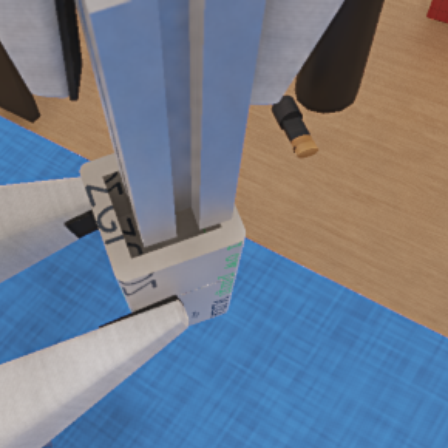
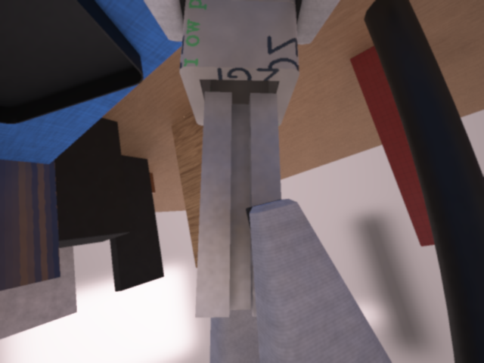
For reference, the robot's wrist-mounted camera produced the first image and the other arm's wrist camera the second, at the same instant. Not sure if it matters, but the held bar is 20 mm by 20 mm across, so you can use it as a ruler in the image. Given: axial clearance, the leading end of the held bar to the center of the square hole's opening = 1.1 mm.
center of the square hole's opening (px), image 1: (161, 201)
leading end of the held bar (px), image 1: (174, 193)
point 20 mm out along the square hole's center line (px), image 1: (153, 145)
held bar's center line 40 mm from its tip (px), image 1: (162, 38)
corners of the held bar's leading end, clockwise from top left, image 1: (118, 168), (203, 141), (231, 219), (144, 247)
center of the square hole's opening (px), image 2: (239, 102)
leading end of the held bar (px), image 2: (239, 111)
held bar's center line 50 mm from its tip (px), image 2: (239, 280)
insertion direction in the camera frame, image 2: [0.01, -0.97, 0.25]
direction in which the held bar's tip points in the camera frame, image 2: [0.00, -0.97, 0.24]
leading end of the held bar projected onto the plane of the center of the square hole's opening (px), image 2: (239, 108)
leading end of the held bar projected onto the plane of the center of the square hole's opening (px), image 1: (174, 196)
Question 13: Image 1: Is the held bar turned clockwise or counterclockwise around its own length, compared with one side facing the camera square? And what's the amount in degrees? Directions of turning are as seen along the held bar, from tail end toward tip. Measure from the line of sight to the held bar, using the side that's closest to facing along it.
counterclockwise, 14°
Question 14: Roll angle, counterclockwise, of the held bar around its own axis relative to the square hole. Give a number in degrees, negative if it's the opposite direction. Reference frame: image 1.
-2
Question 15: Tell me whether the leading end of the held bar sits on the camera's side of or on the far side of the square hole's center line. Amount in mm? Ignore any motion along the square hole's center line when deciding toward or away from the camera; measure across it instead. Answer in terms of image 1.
far side, 1 mm
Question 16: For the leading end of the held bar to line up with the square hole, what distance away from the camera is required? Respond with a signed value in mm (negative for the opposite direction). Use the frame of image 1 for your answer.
-1
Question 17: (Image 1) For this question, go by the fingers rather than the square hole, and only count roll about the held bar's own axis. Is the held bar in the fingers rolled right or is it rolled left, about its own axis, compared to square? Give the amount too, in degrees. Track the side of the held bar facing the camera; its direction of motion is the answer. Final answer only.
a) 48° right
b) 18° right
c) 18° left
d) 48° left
b
